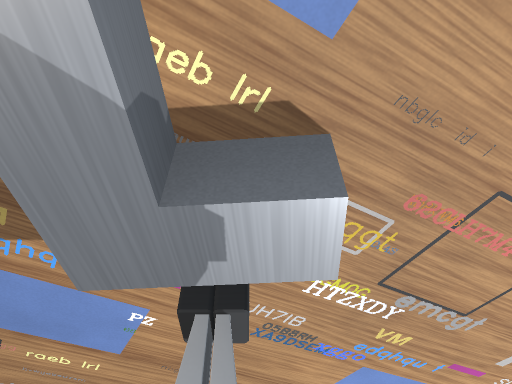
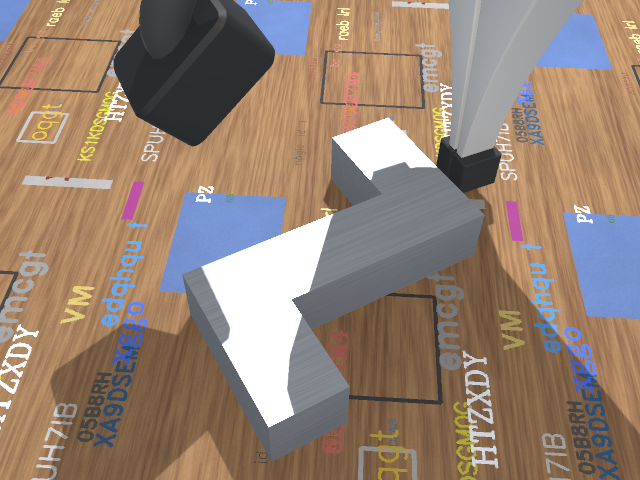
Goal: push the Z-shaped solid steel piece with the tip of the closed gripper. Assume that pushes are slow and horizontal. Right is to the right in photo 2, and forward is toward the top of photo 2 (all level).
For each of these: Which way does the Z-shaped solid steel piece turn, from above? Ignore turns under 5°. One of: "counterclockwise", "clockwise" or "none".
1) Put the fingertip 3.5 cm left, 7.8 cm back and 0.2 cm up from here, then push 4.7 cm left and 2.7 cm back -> clockwise
